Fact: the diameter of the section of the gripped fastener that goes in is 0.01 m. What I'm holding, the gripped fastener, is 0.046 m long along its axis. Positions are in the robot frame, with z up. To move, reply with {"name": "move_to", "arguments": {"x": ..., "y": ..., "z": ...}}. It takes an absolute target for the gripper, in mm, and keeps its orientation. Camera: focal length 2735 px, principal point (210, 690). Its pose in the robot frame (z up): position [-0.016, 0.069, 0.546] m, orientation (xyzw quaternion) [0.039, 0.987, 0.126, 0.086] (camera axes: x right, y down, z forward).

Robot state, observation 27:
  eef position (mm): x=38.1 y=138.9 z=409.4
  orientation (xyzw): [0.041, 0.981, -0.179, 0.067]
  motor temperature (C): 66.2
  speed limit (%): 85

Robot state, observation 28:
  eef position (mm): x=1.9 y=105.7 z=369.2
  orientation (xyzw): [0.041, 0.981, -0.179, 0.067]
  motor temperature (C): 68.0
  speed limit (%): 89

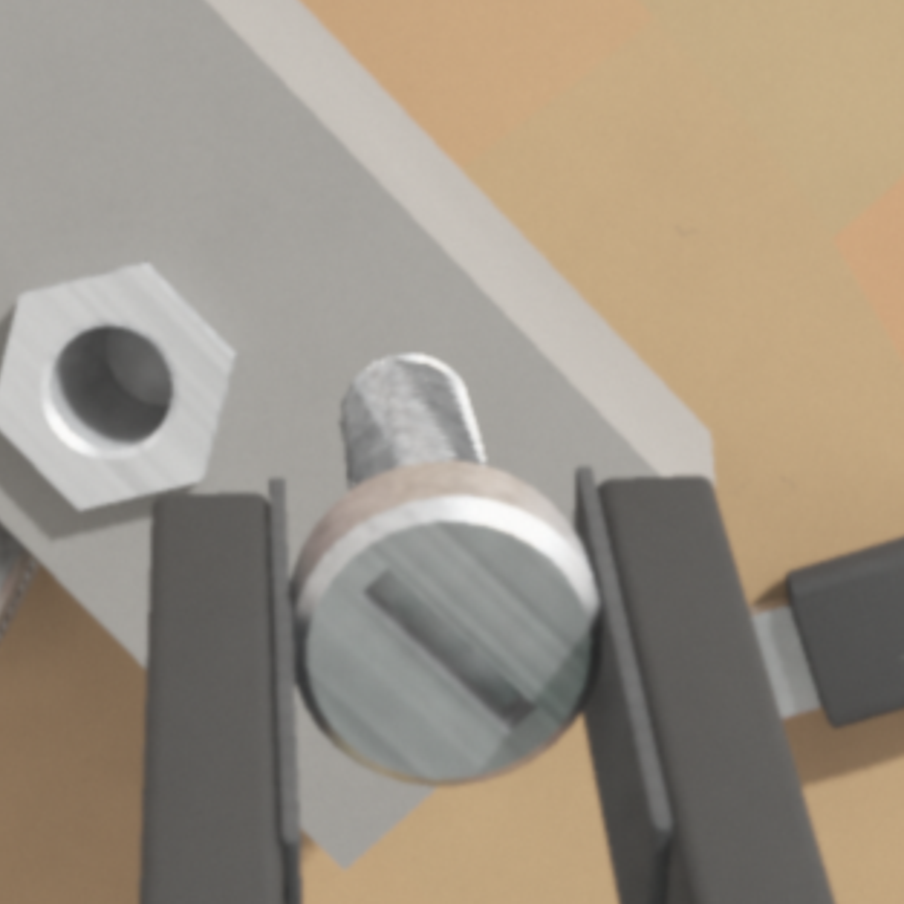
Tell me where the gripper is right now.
x=1.9 y=105.7 z=369.2

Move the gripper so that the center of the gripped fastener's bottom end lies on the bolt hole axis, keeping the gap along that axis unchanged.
{"name": "move_to", "arguments": {"x": 31.7, "y": 106.8, "z": 369.2}}

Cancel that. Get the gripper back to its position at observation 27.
{"name": "move_to", "arguments": {"x": 38.1, "y": 138.9, "z": 409.4}}
